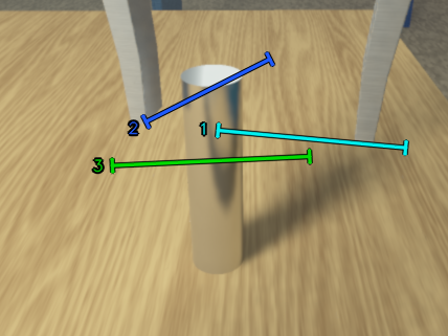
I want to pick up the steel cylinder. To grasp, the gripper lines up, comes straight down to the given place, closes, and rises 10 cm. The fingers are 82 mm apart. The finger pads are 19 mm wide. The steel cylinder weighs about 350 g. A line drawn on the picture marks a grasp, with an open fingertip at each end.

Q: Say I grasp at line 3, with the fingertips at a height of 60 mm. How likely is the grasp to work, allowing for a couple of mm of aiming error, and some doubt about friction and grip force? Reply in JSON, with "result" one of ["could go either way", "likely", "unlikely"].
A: {"result": "likely"}
